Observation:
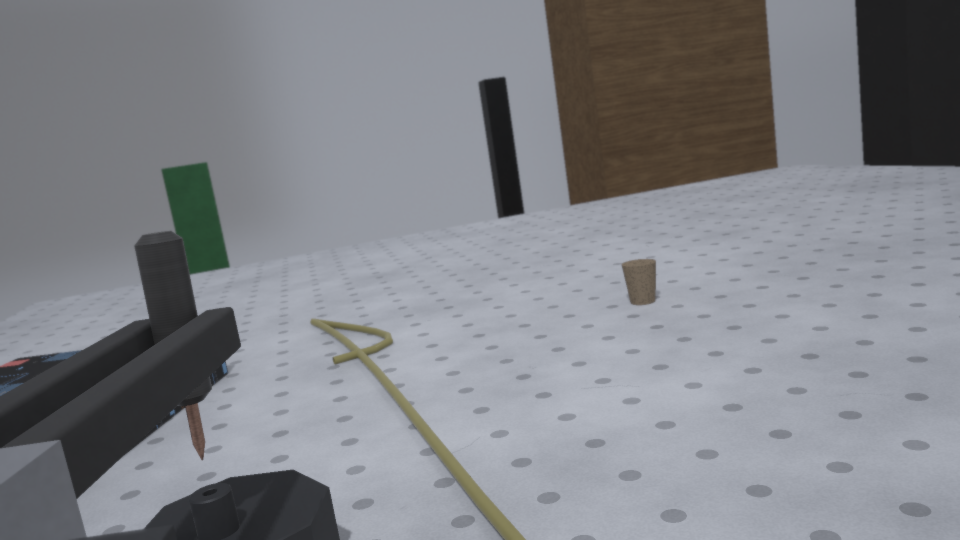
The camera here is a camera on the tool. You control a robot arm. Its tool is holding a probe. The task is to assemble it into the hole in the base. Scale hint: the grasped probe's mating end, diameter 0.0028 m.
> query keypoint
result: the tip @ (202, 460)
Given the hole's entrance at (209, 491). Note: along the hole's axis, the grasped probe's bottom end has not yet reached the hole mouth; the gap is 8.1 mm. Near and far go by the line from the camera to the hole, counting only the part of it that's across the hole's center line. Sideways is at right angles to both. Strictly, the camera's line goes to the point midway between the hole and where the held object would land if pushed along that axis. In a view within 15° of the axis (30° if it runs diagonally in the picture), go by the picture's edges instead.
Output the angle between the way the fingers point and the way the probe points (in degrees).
92°
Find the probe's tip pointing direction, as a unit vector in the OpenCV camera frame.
[0.13, 0.98, 0.16]
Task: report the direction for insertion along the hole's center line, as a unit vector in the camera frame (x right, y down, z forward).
[0.15, 0.97, 0.19]
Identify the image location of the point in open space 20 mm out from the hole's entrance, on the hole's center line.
(191, 412)
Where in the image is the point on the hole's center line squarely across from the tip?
(202, 460)
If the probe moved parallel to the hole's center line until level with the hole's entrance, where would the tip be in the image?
(210, 491)
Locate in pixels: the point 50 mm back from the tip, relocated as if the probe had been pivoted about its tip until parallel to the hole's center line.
(153, 251)
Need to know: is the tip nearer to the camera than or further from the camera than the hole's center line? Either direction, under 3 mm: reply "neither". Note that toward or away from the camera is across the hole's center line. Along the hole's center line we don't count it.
neither
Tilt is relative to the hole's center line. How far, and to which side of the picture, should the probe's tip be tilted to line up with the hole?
2° to the right
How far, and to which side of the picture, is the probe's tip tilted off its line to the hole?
2° to the left
